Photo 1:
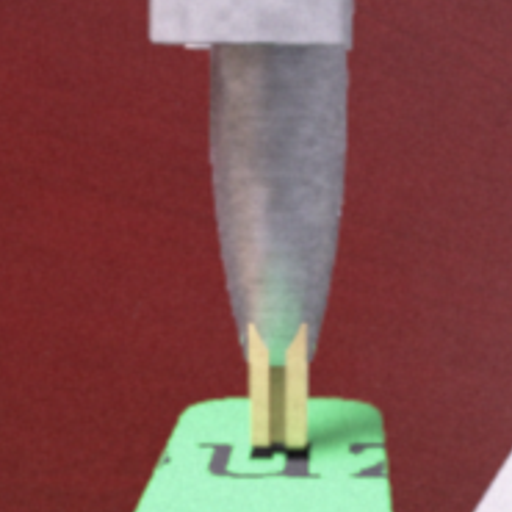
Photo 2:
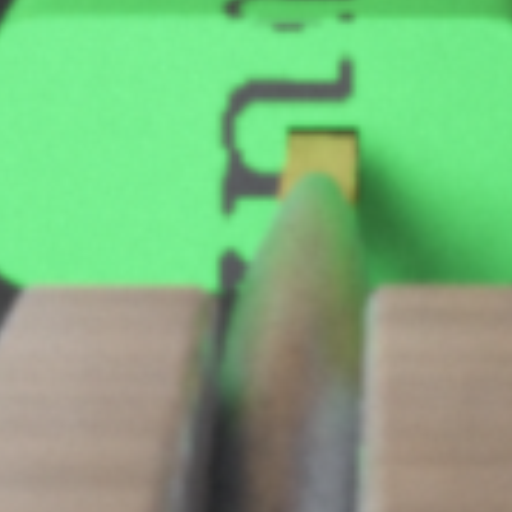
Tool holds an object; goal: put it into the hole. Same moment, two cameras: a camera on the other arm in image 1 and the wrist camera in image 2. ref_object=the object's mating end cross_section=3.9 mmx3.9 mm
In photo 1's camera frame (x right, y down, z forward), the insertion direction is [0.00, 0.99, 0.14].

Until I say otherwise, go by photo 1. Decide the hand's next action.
It's lined up and straight, so push it straight in.
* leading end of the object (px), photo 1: (279, 438)
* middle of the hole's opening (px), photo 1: (280, 450)
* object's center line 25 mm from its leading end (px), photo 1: (278, 96)
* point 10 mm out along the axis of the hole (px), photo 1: (279, 317)
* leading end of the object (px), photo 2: (322, 168)
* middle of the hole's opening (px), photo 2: (322, 162)
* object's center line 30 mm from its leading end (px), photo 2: (289, 462)
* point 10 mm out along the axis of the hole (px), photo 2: (314, 240)
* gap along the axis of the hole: 0.9 mm
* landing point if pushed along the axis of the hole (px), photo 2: (323, 161)
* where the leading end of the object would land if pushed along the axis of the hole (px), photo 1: (279, 450)

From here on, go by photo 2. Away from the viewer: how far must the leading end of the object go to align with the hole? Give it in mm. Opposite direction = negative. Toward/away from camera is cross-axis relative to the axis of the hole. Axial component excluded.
0.1
